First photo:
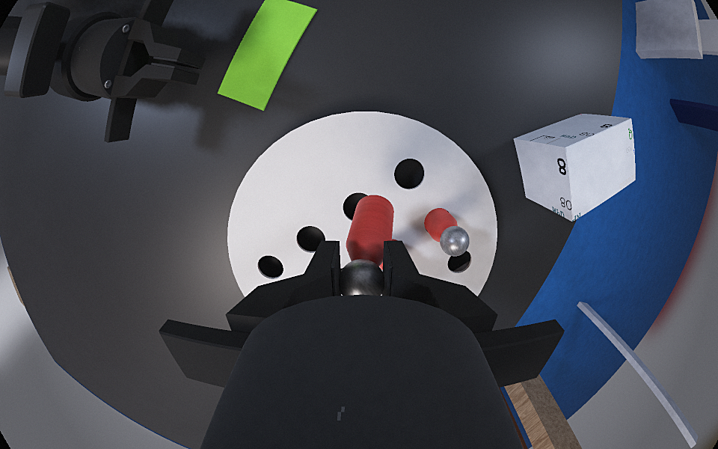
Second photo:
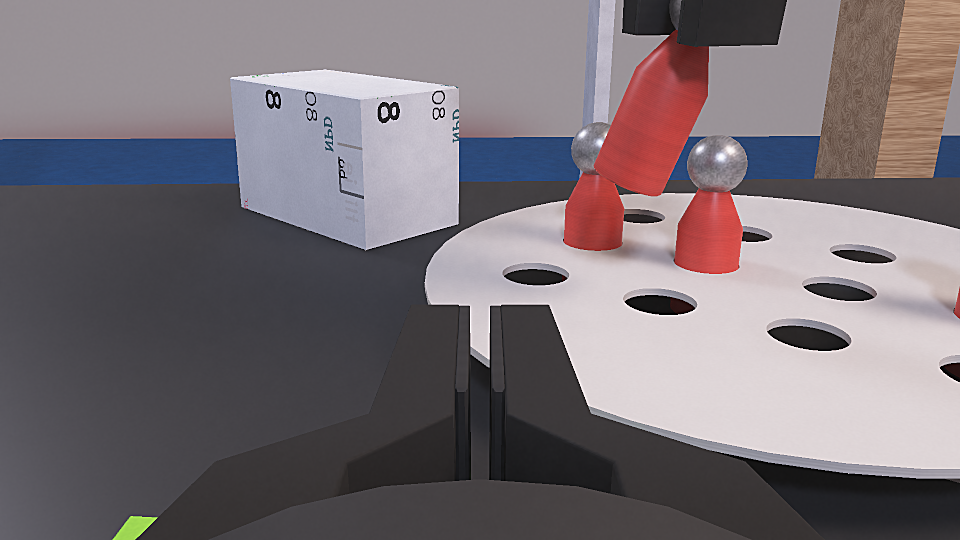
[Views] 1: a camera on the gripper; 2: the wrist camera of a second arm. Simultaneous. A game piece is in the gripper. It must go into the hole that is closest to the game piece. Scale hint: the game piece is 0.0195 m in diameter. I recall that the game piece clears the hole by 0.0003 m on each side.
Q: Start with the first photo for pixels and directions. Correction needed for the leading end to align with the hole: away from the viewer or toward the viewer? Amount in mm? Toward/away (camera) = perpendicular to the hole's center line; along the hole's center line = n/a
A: 7.1 mm away

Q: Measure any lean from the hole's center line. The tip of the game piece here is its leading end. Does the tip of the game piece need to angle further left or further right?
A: Further left

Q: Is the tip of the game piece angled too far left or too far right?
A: Too far right

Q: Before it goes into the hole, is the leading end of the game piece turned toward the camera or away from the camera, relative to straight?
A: toward

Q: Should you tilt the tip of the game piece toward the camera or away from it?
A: away
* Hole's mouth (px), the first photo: (358, 207)
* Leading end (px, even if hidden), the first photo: (375, 210)
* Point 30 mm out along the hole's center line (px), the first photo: (360, 224)
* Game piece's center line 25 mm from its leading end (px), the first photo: (369, 242)
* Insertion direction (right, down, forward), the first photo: [-0.04, -0.38, 0.92]
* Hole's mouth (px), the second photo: (659, 301)
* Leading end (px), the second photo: (626, 180)
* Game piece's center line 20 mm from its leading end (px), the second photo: (658, 110)
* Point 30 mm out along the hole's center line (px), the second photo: (669, 195)
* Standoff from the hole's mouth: 32.9 mm
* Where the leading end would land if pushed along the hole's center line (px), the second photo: (618, 296)
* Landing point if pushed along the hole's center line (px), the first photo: (370, 194)

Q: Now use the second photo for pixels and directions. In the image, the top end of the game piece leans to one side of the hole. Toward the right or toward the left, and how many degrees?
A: Toward the right, 20°

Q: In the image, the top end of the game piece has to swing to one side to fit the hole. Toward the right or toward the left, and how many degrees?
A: Toward the left, 20°
